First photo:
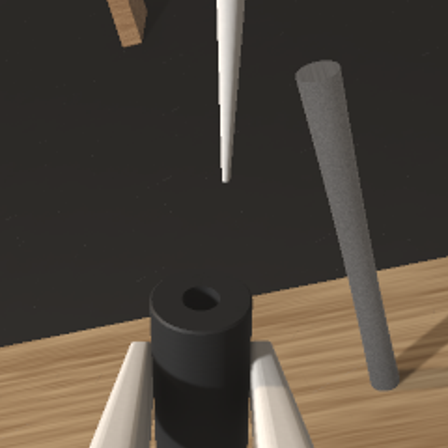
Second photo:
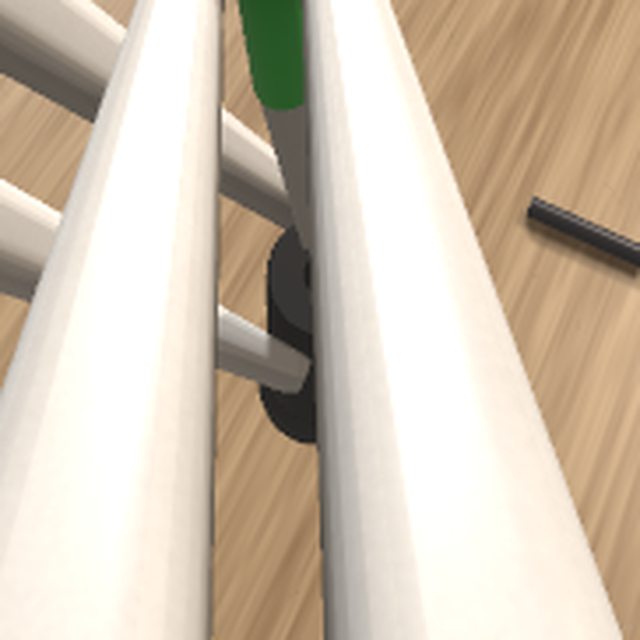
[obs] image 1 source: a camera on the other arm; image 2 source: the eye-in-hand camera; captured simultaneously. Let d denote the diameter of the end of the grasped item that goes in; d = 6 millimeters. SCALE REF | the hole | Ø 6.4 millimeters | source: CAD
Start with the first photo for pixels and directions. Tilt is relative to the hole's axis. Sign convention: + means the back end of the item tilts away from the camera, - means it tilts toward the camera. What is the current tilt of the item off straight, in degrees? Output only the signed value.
-3.6
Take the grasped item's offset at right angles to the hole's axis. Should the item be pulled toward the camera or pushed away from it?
pushed
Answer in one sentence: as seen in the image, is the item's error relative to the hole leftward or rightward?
Its error is rightward.
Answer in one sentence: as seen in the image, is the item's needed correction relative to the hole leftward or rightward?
Its needed correction is leftward.
